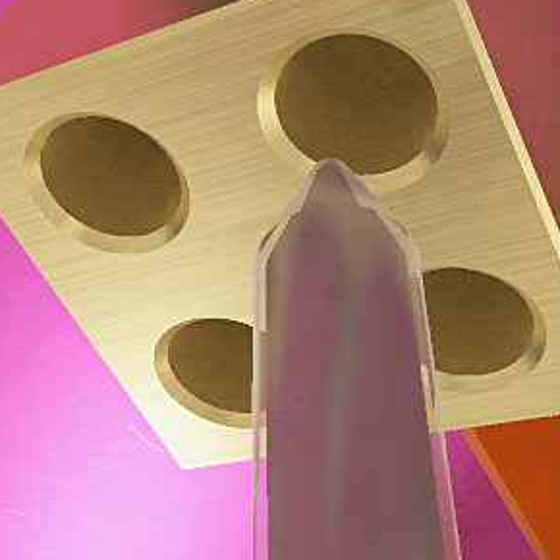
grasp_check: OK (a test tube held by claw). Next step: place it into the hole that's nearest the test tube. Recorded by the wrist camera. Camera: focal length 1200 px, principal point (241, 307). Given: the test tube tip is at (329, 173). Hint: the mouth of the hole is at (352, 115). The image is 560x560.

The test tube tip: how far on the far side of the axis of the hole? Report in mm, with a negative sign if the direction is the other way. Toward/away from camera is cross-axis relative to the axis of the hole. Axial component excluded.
3

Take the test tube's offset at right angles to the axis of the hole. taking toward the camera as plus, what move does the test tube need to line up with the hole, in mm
+3 mm

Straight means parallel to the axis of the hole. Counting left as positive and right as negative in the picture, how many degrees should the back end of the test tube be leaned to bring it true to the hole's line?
14°

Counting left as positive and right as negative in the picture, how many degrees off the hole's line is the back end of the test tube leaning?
-14°

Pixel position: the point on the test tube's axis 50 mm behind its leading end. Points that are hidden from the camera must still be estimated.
(349, 472)

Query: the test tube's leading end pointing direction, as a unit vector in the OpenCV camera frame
[0.01, -0.71, 0.71]

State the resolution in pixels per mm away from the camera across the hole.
6.0

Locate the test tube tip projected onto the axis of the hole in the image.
(338, 158)

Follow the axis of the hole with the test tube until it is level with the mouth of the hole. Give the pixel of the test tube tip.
(343, 129)

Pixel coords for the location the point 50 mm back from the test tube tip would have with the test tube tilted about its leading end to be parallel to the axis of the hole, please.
(239, 451)
